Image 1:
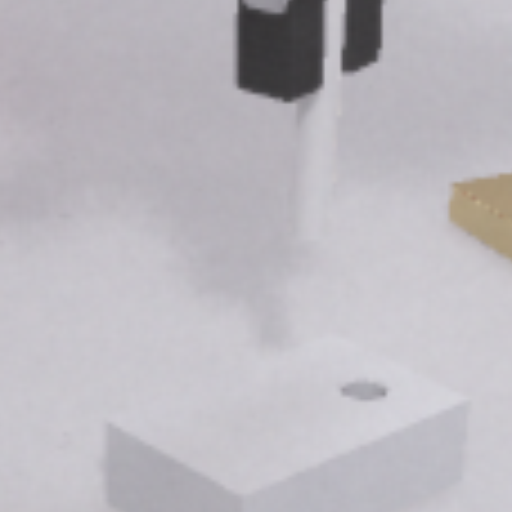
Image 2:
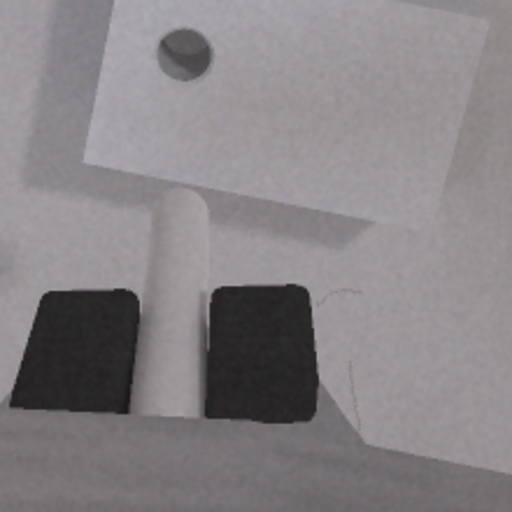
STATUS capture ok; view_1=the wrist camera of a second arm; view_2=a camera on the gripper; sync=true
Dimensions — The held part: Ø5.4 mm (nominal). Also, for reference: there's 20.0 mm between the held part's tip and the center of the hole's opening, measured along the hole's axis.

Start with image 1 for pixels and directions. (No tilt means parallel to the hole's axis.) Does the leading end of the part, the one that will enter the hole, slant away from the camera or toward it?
away
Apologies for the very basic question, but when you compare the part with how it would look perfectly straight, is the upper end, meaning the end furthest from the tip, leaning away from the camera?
No
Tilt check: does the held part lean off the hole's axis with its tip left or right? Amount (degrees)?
1° left
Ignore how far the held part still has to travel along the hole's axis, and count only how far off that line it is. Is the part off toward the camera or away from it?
away
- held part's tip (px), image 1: (309, 232)
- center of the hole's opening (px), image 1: (364, 388)
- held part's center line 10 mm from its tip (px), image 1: (313, 161)
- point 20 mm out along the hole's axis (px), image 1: (371, 249)
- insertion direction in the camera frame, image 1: [-0.09, 0.86, 0.50]
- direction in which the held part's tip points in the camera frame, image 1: [-0.12, 0.84, 0.53]
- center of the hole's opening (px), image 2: (183, 56)
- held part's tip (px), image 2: (179, 213)
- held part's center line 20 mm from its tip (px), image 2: (174, 311)
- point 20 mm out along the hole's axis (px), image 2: (174, 123)
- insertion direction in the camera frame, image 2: [0.01, -0.28, 0.96]
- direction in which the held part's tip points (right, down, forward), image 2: [-0.02, -0.24, 0.97]
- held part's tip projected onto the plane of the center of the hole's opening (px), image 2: (188, 136)
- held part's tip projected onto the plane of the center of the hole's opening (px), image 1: (304, 369)
